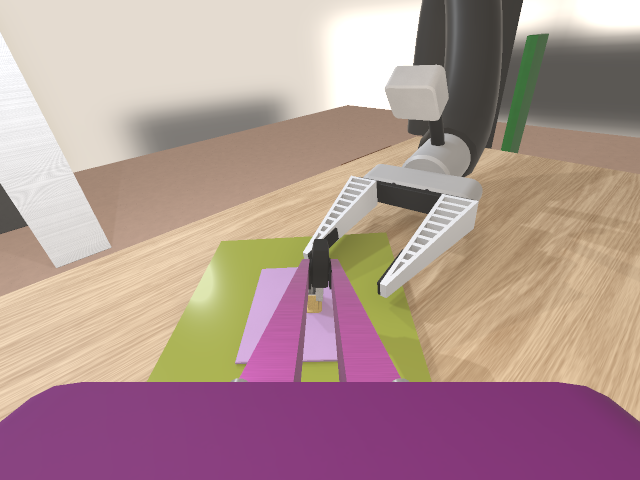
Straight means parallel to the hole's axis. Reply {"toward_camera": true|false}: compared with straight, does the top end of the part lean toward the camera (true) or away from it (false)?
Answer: {"toward_camera": false}
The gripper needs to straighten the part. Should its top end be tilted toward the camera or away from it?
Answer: toward
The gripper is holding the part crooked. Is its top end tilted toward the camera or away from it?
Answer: away
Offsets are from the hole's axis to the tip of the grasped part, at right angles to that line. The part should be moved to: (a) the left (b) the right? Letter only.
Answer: a
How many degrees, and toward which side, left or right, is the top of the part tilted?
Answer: 5.9 degrees, right
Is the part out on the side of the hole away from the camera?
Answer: No
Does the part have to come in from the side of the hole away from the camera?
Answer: No
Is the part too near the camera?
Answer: Yes
